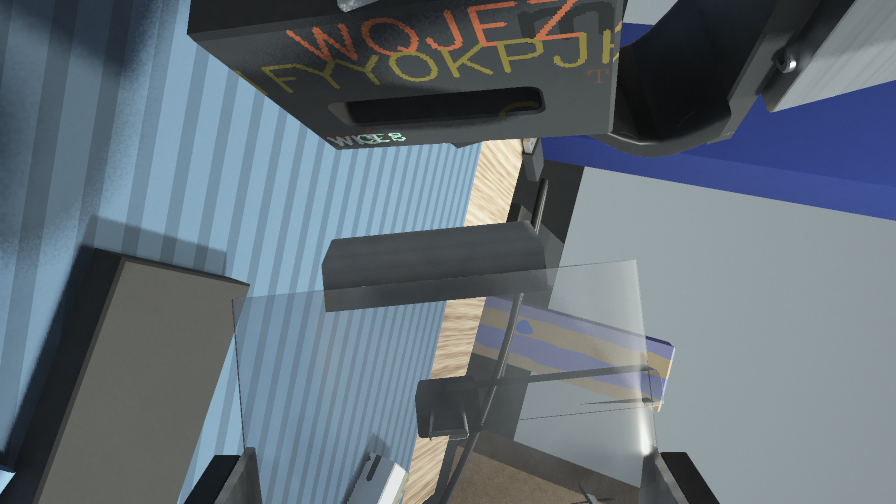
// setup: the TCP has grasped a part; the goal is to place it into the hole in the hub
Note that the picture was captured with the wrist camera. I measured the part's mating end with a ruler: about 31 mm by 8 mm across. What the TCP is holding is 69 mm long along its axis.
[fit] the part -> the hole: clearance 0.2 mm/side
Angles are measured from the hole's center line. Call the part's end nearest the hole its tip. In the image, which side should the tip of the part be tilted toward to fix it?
Right

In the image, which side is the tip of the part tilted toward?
Left

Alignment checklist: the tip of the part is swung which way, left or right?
left

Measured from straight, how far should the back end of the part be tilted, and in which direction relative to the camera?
7°, toward the camera

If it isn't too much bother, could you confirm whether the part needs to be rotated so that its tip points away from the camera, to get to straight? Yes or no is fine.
Yes
